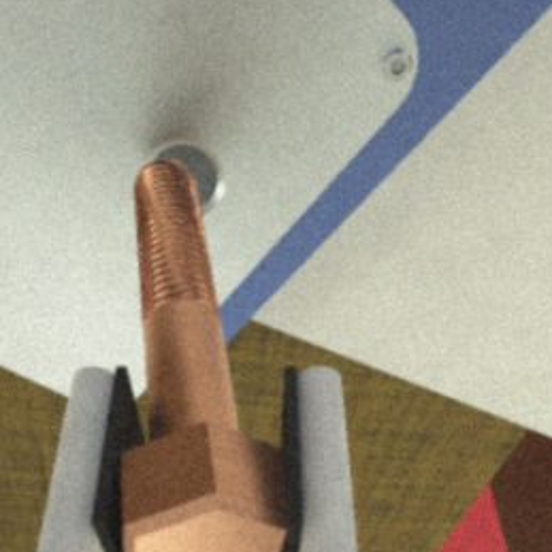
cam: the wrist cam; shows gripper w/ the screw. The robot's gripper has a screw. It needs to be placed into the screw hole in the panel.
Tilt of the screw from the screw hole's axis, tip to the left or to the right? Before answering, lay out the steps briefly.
Tip at (165, 188)
50 mm back along its center line: (188, 380)
If it were straight, that would be at (133, 377)
The difference has a component of 54.6 px to the right
At about 7.36 px/mm, that's 54.6 / 7.36 = 7.4 mm
Its back end leans asin(7.4 / 50) = 9° that way, so its tip points to the left
Answer: left

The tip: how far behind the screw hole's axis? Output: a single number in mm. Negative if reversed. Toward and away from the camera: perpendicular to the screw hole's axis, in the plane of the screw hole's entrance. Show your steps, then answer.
Tip at (165, 188), screw hole at (184, 181)
Gap along the axis ≈ 7.3 mm
Pushed straight in, it lands at (168, 168)
Its miss has a component of 8.8 px toward the viewer
Scale that way ≈ 4.94 px/mm
Offset = 8.8 / 4.94 = 1.8 mm
Answer: -1.8
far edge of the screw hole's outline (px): (179, 211)
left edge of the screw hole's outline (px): (150, 173)
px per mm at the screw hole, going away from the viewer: 4.9
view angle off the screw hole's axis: 28°
